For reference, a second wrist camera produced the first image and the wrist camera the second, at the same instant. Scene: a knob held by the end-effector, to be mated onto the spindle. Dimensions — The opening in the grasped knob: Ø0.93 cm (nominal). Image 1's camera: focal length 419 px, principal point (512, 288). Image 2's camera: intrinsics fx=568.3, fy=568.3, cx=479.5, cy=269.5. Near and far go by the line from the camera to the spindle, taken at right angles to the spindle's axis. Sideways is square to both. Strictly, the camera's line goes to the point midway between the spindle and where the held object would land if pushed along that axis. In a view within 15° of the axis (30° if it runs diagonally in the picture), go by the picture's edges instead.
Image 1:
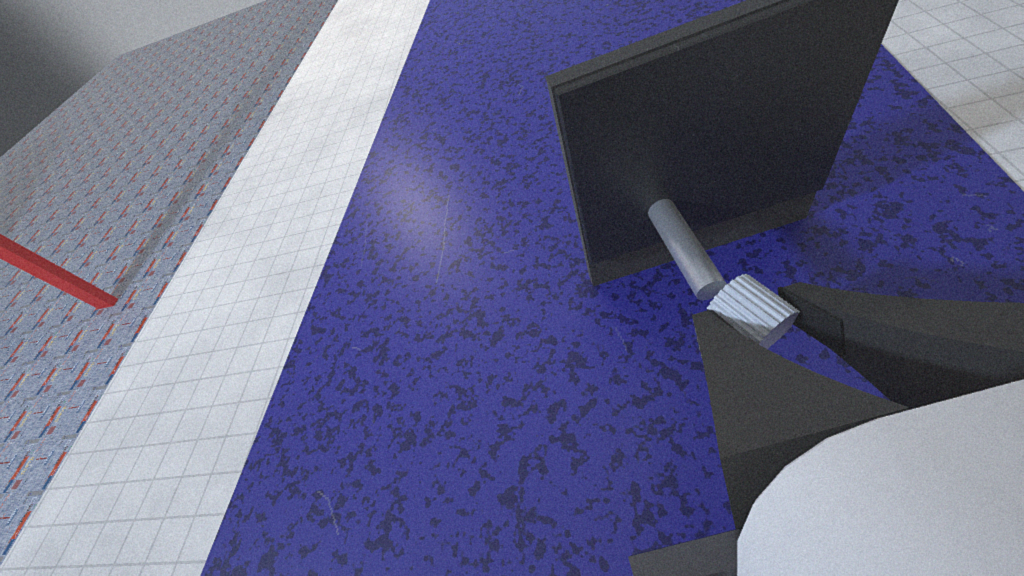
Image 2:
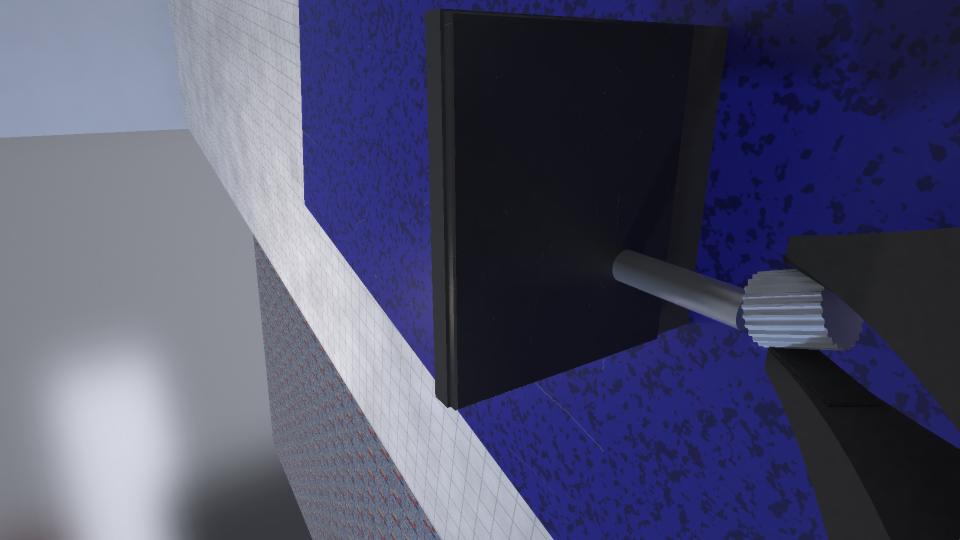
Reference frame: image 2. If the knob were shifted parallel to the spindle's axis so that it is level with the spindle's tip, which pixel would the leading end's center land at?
(747, 302)
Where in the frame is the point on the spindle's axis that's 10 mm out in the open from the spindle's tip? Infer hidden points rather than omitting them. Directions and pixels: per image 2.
(792, 328)
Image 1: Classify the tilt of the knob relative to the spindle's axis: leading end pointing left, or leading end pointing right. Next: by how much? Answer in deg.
19° left
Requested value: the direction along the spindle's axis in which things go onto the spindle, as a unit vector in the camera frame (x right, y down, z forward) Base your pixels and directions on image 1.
[-0.18, -0.76, 0.62]
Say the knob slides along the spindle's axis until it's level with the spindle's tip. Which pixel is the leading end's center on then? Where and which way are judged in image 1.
(720, 285)
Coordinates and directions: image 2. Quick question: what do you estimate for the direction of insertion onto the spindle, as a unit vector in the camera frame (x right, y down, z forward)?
[-0.54, -0.28, 0.79]
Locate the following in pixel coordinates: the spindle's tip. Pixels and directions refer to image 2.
(748, 311)
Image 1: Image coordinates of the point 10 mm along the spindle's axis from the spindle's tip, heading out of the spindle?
(728, 318)
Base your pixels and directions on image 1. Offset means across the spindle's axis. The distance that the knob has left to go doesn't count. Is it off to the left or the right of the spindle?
right
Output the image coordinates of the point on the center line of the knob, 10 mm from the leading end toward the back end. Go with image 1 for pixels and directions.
(757, 319)
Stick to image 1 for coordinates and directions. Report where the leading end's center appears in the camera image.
(726, 296)
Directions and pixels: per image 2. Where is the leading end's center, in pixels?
(764, 309)
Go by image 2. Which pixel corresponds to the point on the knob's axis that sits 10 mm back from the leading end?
(812, 308)
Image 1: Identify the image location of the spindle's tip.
(711, 290)
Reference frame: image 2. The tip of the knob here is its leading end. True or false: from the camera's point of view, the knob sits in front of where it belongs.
True
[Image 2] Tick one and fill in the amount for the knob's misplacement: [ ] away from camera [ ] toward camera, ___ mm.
Toward camera, 2.0 mm
